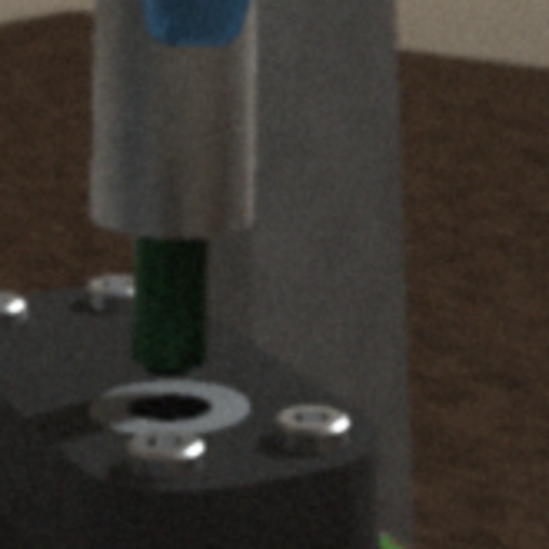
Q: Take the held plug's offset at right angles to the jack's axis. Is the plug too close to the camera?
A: No.
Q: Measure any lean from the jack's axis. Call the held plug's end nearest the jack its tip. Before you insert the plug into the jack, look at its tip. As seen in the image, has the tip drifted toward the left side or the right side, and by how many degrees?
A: The left side, 3 degrees
